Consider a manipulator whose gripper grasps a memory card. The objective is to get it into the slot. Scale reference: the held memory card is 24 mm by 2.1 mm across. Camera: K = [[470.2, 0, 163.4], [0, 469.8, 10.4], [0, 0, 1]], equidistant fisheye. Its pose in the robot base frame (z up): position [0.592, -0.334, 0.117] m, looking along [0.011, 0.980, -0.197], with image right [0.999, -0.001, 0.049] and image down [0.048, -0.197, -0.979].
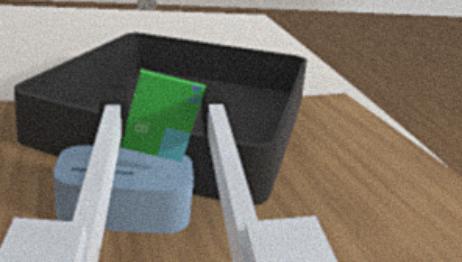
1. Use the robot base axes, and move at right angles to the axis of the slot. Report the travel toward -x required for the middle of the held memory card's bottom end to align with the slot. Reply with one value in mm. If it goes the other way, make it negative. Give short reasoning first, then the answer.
Move to the right ≈ -18.6 mm, along [1.00, 0.06, 0.00]
Move further from the camera ≈ 0.3 mm, along [-0.06, 1.00, 0.00]
x: -18.6 × 1.0 + 0.3 × -0.06 = -18.6 mm
Final answer: 18.6
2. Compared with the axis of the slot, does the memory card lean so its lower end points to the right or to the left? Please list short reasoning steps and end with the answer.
Lower end at (151, 154)
30 mm back along its center line: (171, 83)
If it were straight, that would be at (154, 81)
The difference has a component of 17.6 px to the right
At about 2.77 px/mm, that's 17.6 / 2.77 = 6.4 mm
Its rear end leans asin(6.4 / 30) = 12° that way, so its lower end points to the left
Final answer: left
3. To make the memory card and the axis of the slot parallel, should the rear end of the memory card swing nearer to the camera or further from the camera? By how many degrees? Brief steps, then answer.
Lower end at (151, 154)
30 mm back along its center line: (171, 83)
If it were straight, that would be at (154, 81)
The difference has a component of 0.0 px nearer to the camera
At about 0.97 px/mm, that's 0.0 / 0.97 = 0.0 mm
Its rear end leans asin(0.0 / 30) = 0° that way
Final answer: 0°
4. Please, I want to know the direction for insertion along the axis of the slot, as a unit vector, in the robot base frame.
[0.00, 0.00, -1.00]
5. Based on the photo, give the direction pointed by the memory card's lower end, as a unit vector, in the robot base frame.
[-0.21, -0.01, -0.98]
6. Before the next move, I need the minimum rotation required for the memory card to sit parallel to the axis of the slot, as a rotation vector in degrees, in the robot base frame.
[1, -12, 0]
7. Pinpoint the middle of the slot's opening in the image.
(102, 171)
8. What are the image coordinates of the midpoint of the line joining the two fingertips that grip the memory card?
(164, 102)
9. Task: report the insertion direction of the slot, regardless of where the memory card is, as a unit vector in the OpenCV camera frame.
[-0.05, 0.98, 0.20]
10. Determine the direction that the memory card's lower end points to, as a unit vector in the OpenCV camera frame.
[-0.26, 0.95, 0.18]
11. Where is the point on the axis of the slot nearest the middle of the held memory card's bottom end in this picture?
(102, 152)
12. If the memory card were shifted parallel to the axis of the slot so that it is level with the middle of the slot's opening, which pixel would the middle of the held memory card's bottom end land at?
(150, 173)
